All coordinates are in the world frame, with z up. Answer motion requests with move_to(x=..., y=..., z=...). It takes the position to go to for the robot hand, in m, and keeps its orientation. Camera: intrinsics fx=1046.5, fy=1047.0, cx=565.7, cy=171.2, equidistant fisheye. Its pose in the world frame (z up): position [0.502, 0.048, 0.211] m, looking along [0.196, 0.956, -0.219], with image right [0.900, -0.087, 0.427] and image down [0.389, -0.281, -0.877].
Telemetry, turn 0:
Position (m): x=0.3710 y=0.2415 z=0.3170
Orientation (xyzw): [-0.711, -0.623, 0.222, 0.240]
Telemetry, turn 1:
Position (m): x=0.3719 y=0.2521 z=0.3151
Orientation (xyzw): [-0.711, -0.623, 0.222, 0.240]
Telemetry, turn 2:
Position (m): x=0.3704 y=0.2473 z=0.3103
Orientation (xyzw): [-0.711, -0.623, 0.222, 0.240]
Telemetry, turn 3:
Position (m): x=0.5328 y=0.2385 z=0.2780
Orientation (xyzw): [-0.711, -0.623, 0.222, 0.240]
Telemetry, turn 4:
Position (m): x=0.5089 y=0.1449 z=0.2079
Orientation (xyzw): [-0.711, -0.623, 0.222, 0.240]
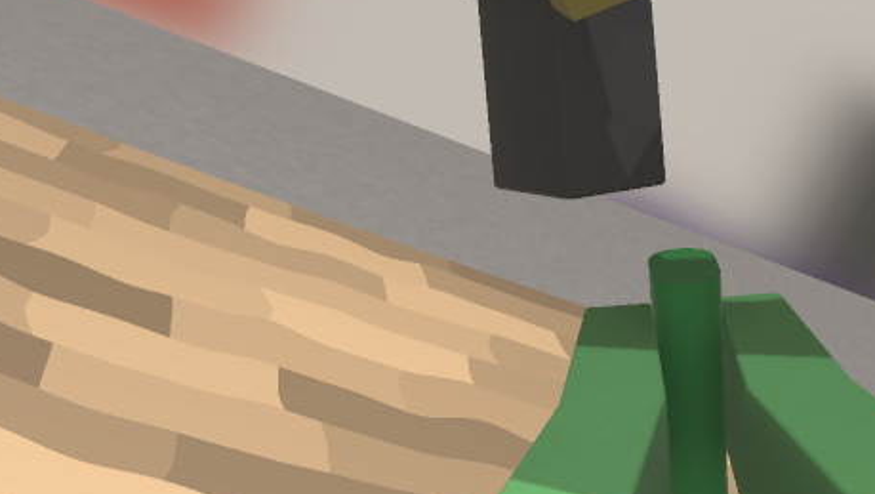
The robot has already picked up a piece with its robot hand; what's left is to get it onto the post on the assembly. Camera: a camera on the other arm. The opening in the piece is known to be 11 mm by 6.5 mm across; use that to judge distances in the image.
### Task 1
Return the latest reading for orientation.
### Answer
[-0.711, -0.623, 0.222, 0.240]
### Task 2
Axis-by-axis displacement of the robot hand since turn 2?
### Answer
x=0.1385 y=-0.1024 z=-0.1024
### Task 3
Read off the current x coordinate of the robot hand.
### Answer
0.5089
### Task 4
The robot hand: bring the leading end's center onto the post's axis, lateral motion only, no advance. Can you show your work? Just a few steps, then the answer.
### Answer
Now at x=0.5089 y=0.1449 z=0.2079
Move by x=0.0073 y=-0.0056 z=0.0047
x: 0.5089 + 0.0073 = 0.5162
y: 0.1449 - 0.0056 = 0.1393
z: 0.2079 + 0.0047 = 0.2126
So: move_to(x=0.5162, y=0.1393, z=0.2126)
